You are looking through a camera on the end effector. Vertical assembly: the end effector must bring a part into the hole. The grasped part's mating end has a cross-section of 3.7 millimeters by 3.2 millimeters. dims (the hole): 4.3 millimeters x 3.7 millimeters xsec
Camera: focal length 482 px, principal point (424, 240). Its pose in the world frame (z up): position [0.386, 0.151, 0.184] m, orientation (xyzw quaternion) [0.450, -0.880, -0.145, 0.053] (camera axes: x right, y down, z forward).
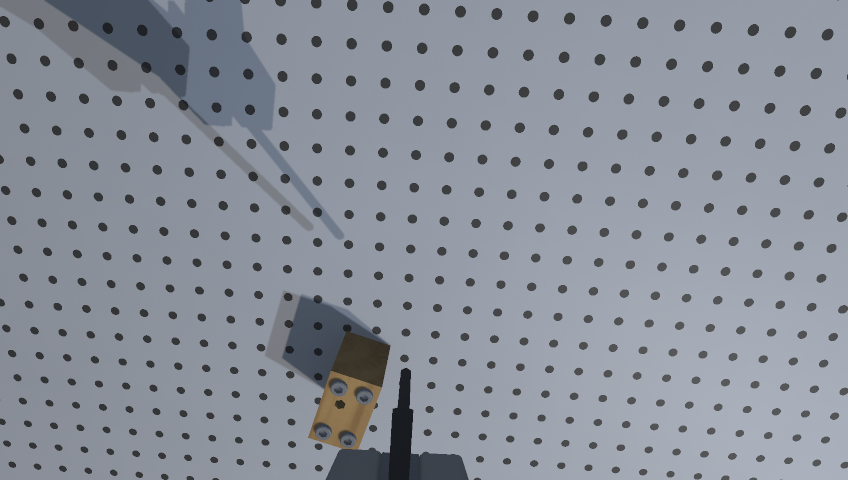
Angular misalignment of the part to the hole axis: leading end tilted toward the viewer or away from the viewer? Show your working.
If it were straight, the part would be seen about 33° from end-on
It's seen about 23° from end-on
Its rear end leans 33 - 23 = 10° toward the viewer, so its leading end points away from the viewer
Final answer: Away
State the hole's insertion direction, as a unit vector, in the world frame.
[0.00, 0.00, -1.00]
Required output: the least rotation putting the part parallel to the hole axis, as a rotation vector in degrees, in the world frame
[-8, -6, 0]
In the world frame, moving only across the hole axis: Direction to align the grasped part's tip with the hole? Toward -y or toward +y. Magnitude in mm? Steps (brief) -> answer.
Move to the right ≈ -19.5 mm, along [-0.76, -0.65, 0.00]
Move away from the viewer ≈ 33.2 mm, along [-0.65, 0.76, 0.00]
y: -19.5 × -0.65 + 33.2 × 0.76 = 37.9 mm
Final answer: +y, 37.9 mm
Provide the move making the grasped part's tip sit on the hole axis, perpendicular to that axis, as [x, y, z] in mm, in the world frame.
[-6.5, 37.9, 0.0]
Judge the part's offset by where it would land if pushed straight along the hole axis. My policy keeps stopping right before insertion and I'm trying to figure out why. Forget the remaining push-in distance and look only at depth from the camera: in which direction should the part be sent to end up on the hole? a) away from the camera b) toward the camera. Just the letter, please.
a
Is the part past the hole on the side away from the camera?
No
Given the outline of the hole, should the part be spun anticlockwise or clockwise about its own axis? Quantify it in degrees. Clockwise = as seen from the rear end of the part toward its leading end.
Can't tell exactly from this view: somewhere between 29 degrees clockwise and 1 degree clockwise. I'd look again from closer, or from another side.
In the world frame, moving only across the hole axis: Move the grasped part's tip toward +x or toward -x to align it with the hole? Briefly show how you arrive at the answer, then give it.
Move to the right ≈ -19.5 mm, along [-0.76, -0.65, 0.00]
Move away from the viewer ≈ 33.2 mm, along [-0.65, 0.76, 0.00]
x: -19.5 × -0.76 + 33.2 × -0.65 = -6.8 mm
Final answer: -x
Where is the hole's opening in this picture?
(339, 404)
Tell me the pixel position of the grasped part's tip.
(405, 372)
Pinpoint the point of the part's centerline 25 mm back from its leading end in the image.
(403, 411)
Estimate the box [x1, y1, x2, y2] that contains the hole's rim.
[334, 400, 345, 408]
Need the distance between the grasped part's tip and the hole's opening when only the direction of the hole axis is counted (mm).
20.4 mm
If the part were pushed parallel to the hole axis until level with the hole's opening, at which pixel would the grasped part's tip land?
(410, 340)
